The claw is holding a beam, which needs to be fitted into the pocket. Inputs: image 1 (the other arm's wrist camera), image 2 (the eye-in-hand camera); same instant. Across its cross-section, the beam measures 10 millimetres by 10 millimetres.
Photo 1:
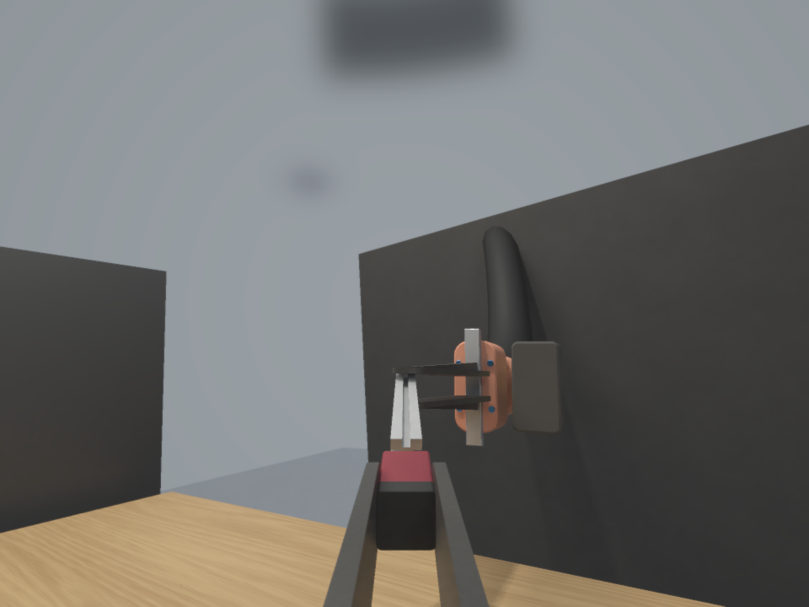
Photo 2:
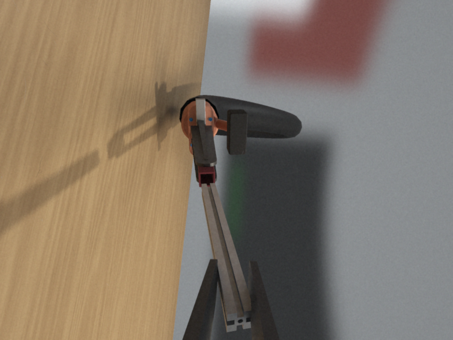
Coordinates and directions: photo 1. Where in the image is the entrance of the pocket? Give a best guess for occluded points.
[406, 474]
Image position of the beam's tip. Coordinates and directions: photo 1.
[406, 454]
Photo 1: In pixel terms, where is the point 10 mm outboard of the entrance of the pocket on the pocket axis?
[406, 461]
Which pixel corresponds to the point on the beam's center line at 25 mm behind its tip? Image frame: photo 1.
[405, 427]
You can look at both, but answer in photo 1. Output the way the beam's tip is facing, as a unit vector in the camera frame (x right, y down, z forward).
[0.00, 0.05, -1.00]
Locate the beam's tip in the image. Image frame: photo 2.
[208, 189]
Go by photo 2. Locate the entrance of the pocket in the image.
[207, 179]
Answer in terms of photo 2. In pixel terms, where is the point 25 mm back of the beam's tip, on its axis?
[212, 207]
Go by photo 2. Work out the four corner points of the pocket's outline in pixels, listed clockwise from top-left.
[200, 174], [213, 173], [213, 185], [200, 185]
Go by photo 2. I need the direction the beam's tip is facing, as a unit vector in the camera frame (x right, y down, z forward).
[-0.19, -0.41, 0.89]
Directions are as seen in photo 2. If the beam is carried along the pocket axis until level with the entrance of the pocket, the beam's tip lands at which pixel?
[207, 179]
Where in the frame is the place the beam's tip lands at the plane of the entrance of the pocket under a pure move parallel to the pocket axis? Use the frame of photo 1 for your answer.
[406, 474]
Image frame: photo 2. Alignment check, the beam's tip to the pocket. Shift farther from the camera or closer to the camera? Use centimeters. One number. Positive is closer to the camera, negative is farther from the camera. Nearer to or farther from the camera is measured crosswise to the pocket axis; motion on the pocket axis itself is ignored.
0.00
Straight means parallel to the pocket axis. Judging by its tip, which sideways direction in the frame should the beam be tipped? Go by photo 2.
Right
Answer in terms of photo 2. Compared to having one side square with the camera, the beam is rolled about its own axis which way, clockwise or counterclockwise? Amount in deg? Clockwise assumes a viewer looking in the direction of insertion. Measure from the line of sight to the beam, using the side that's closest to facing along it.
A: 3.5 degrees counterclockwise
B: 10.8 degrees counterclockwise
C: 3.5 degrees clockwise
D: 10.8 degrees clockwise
D
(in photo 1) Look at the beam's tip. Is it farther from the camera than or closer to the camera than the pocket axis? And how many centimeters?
0.00 cm
